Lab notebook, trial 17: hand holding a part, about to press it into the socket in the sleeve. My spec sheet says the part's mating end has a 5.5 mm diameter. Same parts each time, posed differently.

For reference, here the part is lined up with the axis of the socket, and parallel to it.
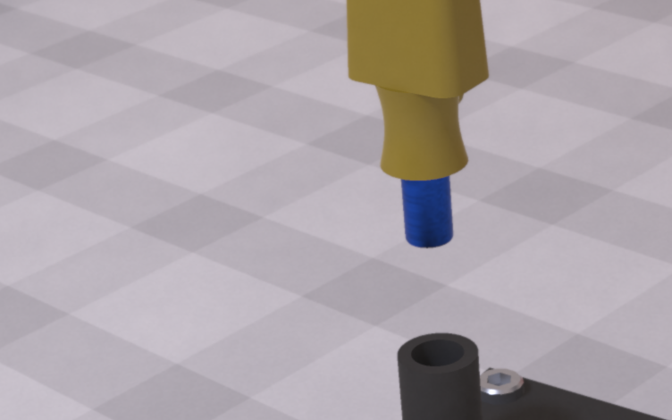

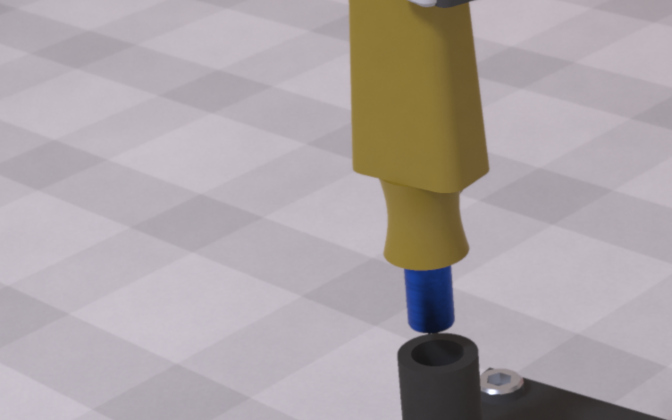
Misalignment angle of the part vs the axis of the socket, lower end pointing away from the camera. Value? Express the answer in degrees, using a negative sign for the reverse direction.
0

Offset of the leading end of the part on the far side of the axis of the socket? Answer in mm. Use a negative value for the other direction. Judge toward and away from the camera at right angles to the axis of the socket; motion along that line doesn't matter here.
1.1

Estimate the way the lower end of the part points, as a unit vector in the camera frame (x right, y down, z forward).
[0.08, 0.89, 0.45]

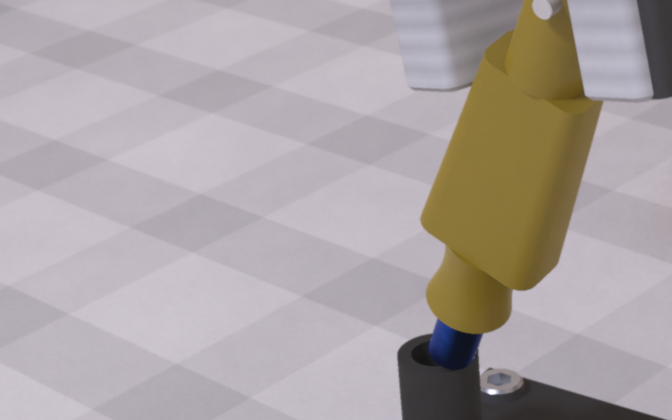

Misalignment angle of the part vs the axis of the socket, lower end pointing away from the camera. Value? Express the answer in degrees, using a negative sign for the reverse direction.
21

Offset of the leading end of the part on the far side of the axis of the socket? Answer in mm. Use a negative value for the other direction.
-2.3

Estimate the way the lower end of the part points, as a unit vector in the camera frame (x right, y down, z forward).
[-0.17, 0.66, 0.73]

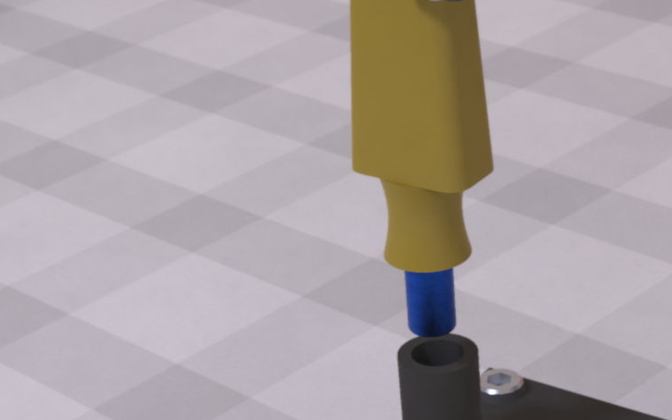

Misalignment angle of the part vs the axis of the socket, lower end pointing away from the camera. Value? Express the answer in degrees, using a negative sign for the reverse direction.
0

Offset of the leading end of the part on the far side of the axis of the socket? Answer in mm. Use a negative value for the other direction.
-4.4

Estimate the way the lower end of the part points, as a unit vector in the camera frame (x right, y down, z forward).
[0.08, 0.89, 0.45]

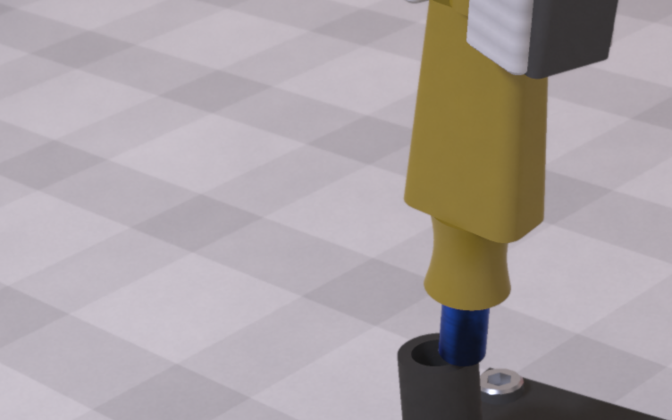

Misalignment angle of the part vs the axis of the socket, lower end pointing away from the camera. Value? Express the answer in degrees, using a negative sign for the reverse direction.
6

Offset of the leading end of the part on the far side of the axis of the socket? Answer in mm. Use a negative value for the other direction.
-2.6

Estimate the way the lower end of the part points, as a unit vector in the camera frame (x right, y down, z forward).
[-0.03, 0.84, 0.55]
